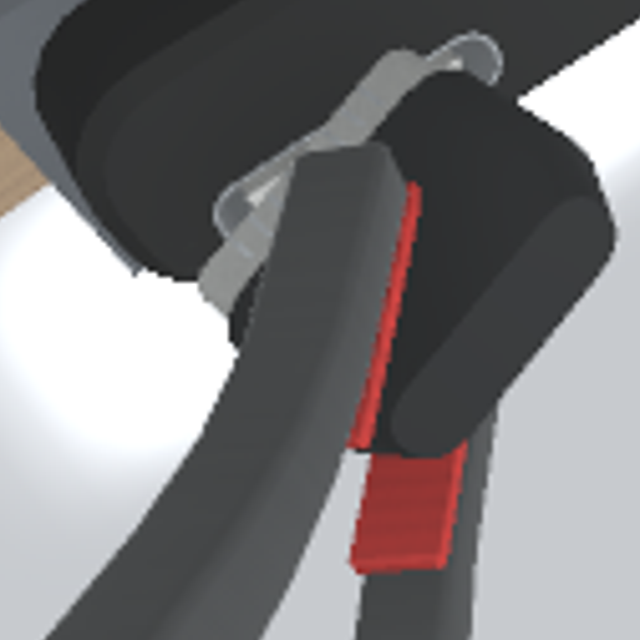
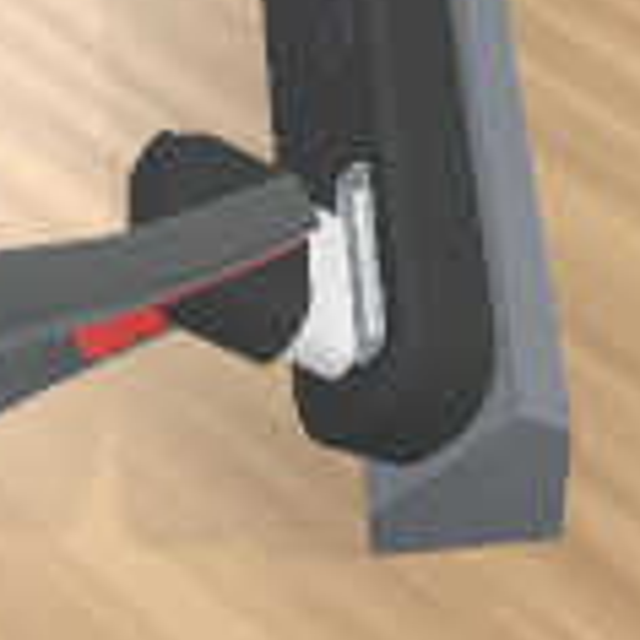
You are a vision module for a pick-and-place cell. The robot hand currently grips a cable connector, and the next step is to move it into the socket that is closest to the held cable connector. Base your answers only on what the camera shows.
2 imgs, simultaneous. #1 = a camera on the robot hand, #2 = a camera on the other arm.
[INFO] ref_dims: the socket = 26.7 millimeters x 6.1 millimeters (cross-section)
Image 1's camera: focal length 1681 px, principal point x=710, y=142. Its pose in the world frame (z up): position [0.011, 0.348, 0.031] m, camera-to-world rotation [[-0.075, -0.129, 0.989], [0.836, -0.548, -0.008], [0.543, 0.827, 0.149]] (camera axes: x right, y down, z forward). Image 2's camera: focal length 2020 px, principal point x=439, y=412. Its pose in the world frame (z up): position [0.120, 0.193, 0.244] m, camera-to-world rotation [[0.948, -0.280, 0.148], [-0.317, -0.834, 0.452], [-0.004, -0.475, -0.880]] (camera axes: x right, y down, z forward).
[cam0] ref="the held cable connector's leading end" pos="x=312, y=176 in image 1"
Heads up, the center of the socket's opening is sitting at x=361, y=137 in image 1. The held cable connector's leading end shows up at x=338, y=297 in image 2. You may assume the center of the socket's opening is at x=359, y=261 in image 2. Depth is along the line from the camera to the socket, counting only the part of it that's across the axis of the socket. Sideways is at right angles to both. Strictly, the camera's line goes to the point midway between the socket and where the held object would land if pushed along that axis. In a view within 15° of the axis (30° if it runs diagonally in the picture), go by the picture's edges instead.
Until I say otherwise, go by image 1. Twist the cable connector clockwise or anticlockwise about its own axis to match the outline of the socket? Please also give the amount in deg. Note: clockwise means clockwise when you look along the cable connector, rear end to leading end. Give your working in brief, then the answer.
Across its leading end, its midline runs from x=207, y=301 to x=415, y=55
Matched to the socket, that would run from x=186, y=283 to x=431, y=76
So it's rolled about 12° anticlockwise
Answer: Clockwise, 12°

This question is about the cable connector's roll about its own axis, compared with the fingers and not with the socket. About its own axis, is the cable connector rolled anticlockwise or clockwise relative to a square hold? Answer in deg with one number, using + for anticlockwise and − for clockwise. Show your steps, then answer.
Across its leading end, its midline runs from x=207, y=301 to x=415, y=55
Square in the fingers, that would run from x=181, y=276 to x=435, y=83
So it's rolled about 16° anticlockwise
Answer: +16

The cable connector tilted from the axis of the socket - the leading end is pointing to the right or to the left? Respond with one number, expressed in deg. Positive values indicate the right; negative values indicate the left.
-11

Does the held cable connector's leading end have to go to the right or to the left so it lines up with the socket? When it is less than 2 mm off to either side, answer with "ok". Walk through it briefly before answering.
Leading end at x=312, y=176, socket at x=361, y=137
Gap along the axis ≈ 2.5 mm
Pushed straight in, it lands at x=301, y=160
Its miss has a component of 62.3 px to the left
Scale that way ≈ 12.19 px/mm
Offset = 62.3 / 12.19 = 5.1 mm
Answer: Right

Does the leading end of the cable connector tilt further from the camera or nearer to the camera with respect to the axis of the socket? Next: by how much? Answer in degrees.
Further, 1°

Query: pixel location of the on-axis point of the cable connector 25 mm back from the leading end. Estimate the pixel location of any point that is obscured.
x=493, y=317

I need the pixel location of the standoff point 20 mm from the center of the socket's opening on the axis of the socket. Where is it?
x=467, y=274

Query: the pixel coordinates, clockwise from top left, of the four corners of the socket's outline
x=208, y=205, x=480, y=26, x=505, y=74, x=242, y=249

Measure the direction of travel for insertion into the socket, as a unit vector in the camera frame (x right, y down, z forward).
[-0.54, -0.53, 0.66]

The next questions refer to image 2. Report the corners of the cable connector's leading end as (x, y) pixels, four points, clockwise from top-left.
x=345, y=213, x=358, y=358, x=330, y=387, x=320, y=242

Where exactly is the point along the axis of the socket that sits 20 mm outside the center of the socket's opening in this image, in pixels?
x=221, y=214

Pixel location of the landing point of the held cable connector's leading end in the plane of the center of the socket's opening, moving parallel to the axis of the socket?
x=355, y=303

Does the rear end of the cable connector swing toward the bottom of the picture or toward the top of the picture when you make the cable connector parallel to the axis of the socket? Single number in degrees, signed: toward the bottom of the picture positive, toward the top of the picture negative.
+7
